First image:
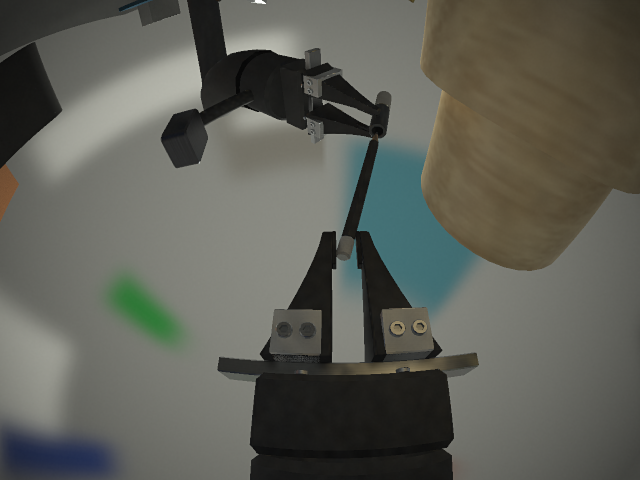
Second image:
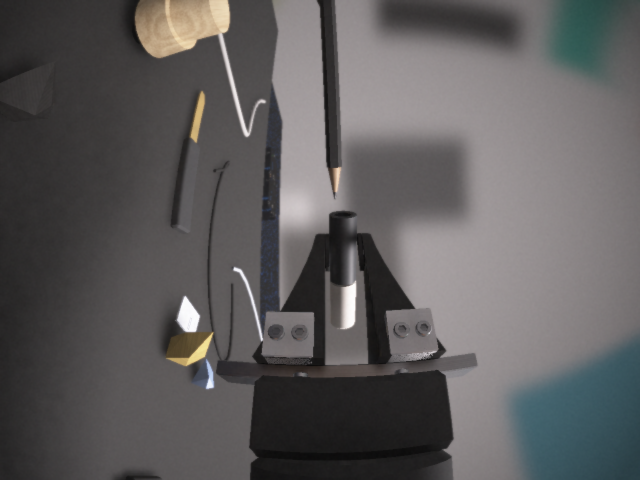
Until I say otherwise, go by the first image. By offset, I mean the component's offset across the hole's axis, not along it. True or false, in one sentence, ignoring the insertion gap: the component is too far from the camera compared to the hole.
False, it is not too far from the camera.

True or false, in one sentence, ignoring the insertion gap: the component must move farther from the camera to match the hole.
True, it must move farther from the camera.

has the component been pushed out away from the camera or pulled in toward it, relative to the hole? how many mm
pulled in toward the camera, 3.8 mm
